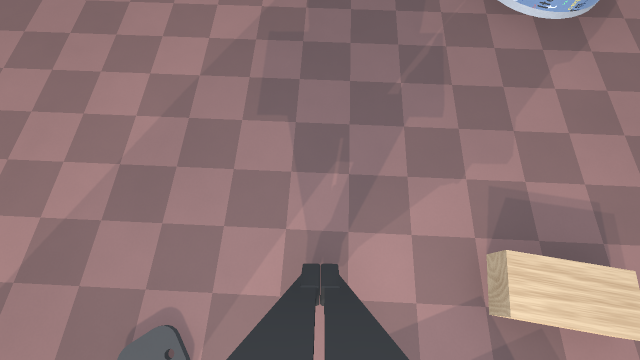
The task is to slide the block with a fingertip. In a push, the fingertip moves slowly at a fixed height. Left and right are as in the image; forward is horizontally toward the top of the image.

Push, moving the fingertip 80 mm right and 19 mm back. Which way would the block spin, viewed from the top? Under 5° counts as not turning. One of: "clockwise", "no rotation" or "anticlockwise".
anticlockwise

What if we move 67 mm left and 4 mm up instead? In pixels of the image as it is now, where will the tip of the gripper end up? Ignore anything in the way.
[162, 271]

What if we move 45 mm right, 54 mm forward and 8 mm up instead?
[414, 153]

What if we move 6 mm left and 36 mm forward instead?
[308, 194]

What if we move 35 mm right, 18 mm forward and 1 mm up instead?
[396, 231]
